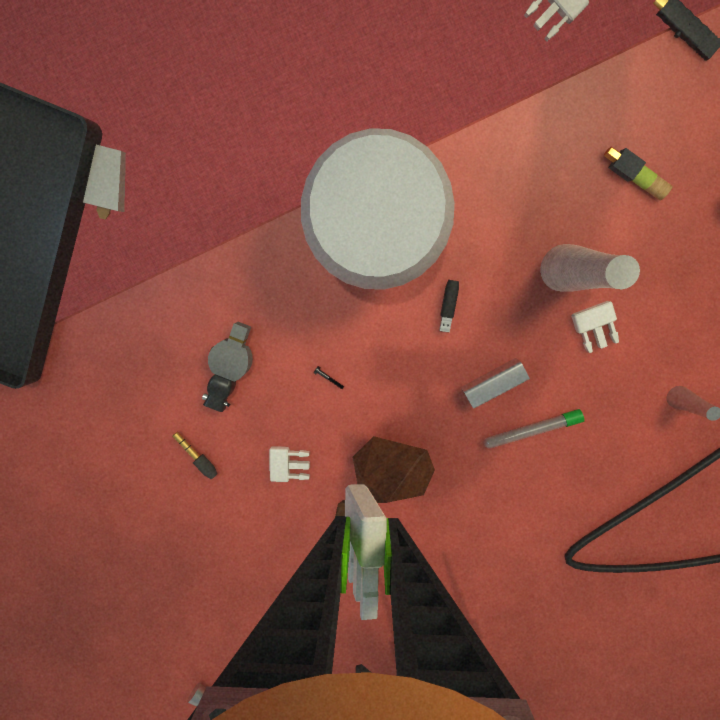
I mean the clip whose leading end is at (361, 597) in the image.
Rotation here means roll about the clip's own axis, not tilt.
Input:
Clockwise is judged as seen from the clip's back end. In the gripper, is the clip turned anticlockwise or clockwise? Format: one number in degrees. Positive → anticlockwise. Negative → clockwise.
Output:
13
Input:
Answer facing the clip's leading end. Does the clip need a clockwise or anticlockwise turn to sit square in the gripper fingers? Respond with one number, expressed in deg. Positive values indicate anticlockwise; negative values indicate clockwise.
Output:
13
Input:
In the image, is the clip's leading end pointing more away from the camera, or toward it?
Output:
away
